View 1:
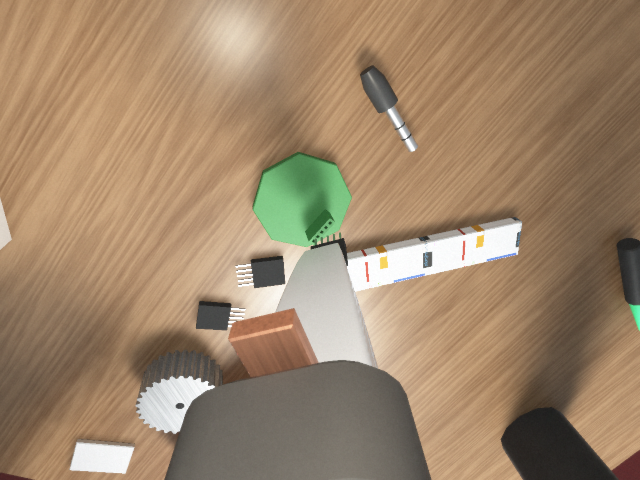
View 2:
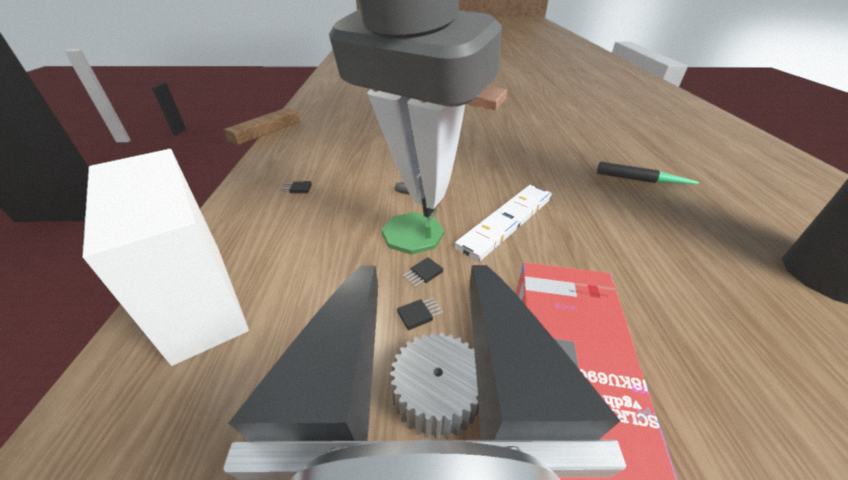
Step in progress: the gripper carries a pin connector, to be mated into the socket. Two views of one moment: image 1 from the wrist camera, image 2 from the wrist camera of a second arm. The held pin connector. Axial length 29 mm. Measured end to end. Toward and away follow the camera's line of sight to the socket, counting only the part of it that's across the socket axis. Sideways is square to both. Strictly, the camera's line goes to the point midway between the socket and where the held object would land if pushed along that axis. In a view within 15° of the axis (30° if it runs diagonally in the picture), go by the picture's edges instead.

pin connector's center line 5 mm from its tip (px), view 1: (328, 241)
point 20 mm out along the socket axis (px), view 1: (329, 249)
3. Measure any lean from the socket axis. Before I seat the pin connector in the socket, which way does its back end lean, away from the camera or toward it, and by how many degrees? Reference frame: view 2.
Toward the camera, by 11 degrees.
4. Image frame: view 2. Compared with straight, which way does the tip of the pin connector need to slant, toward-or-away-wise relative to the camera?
Toward the camera
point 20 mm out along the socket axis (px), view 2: (428, 201)
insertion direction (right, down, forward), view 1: [-0.20, -0.45, 0.87]
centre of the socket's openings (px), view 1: (321, 232)
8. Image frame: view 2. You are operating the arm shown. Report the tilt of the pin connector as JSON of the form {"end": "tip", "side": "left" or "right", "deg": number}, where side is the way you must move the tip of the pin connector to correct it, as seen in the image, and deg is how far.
{"end": "tip", "side": "left", "deg": 5}
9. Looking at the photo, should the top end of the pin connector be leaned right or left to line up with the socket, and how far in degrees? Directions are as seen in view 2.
Right, 5°
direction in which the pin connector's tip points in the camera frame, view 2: [0.09, 0.64, 0.76]
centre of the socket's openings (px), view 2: (428, 220)
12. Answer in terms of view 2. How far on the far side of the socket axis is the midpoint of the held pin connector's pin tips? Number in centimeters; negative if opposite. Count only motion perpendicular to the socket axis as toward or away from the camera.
0.08
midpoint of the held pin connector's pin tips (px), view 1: (327, 236)
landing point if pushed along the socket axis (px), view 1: (326, 234)
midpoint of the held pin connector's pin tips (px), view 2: (432, 217)
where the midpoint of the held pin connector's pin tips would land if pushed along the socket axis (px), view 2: (432, 220)
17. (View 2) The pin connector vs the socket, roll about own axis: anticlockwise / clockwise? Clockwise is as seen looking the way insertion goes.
clockwise
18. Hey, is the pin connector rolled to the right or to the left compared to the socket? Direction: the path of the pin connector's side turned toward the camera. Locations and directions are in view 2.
left
